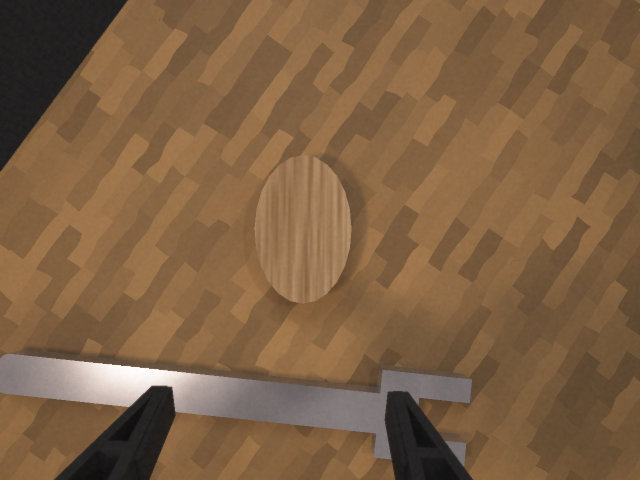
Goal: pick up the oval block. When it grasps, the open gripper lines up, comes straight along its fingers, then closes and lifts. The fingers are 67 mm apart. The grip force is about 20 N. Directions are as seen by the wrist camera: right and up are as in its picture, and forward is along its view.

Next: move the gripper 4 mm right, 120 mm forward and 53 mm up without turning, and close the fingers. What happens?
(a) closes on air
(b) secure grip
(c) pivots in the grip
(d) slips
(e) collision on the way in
b

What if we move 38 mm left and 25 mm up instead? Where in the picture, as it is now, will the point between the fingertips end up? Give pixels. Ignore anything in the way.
[161, 324]

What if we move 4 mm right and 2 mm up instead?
[293, 395]

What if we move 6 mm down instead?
[280, 423]
